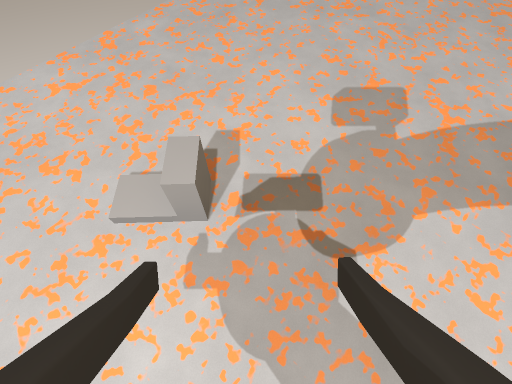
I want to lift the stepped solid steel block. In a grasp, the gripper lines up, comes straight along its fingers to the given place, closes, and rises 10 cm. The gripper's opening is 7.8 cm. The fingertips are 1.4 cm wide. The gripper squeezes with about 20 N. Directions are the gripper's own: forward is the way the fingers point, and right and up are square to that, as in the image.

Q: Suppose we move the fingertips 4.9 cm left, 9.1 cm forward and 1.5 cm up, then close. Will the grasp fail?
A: No.

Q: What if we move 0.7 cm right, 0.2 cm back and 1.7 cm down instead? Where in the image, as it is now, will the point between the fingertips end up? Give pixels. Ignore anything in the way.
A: (265, 313)

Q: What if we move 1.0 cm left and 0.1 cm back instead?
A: (225, 275)

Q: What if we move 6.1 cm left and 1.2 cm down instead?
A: (110, 303)

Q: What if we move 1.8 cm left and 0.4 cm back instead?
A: (204, 279)
